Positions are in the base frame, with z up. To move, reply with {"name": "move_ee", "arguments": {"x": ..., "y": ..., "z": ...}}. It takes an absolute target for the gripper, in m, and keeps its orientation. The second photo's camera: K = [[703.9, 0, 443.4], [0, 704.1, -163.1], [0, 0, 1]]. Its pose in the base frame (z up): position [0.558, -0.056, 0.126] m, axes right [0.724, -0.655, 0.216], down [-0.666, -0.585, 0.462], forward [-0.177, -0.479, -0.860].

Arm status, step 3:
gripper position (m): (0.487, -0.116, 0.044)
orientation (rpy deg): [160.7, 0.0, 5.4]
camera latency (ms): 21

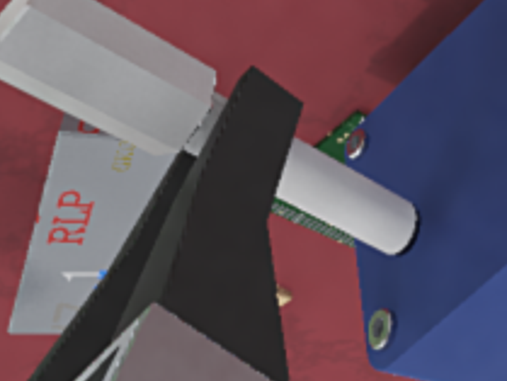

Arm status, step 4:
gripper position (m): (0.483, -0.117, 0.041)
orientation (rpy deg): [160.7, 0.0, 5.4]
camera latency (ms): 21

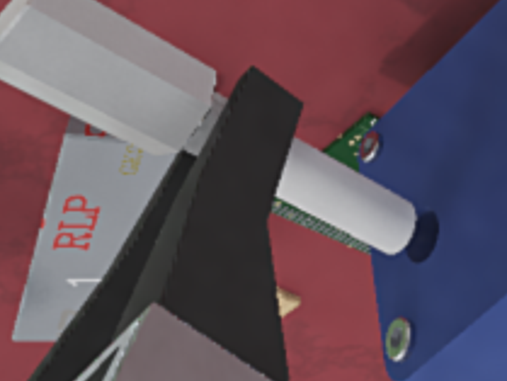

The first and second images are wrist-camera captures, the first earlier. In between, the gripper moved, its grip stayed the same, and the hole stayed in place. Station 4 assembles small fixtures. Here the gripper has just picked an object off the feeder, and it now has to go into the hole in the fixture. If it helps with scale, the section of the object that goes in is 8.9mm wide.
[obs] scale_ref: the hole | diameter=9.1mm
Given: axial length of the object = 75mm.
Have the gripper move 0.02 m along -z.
{"name": "move_ee", "arguments": {"x": 0.483, "y": -0.117, "z": 0.021}}
